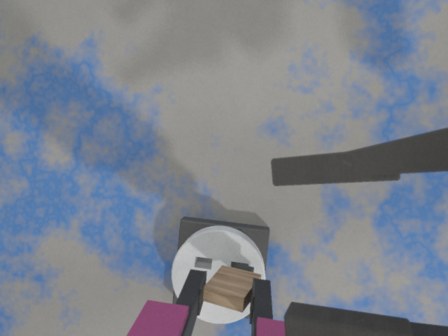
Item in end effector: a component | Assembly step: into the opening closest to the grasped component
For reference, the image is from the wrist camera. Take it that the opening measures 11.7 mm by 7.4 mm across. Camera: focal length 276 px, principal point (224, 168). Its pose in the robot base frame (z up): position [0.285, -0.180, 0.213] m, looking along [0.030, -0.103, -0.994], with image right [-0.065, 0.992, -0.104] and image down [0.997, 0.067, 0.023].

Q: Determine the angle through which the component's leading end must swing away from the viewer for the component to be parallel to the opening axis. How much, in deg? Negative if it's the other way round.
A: 0
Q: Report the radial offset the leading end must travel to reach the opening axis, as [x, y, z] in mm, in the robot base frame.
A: [-0.4, -4.2, 0.0]
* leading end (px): (245, 270)
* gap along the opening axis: 1.5 mm
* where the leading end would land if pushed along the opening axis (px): (245, 269)
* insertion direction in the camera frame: [0.10, -0.02, 0.99]
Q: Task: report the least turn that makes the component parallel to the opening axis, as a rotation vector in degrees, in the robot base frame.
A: [-14, 0, 0]
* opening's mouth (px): (239, 268)
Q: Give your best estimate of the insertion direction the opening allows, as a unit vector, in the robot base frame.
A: [0.00, 0.00, -1.00]
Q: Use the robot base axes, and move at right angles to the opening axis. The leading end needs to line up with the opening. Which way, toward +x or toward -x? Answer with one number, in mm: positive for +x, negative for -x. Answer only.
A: -0.4
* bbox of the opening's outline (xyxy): [230, 261, 248, 274]
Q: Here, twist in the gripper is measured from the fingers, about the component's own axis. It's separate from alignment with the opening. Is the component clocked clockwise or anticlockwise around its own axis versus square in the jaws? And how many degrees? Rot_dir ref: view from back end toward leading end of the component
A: 0°
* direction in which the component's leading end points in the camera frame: [0.35, 0.00, 0.94]
